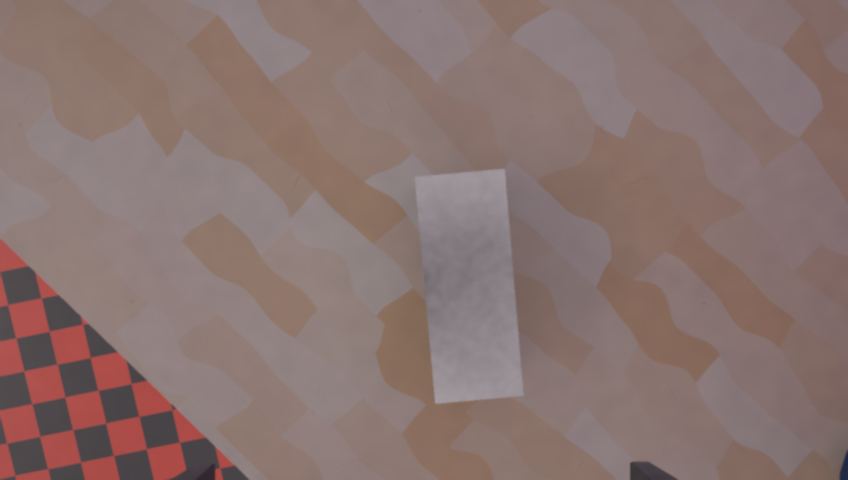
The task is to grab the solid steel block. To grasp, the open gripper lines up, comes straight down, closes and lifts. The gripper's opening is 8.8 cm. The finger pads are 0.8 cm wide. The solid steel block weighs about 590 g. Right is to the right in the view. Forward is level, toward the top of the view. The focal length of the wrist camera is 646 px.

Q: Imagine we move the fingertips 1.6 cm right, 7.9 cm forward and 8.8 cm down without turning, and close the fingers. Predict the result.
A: The fingers miss it, and close on air.

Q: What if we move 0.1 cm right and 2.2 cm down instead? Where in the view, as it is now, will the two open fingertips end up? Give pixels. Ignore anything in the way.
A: (249, 441) and (606, 440)
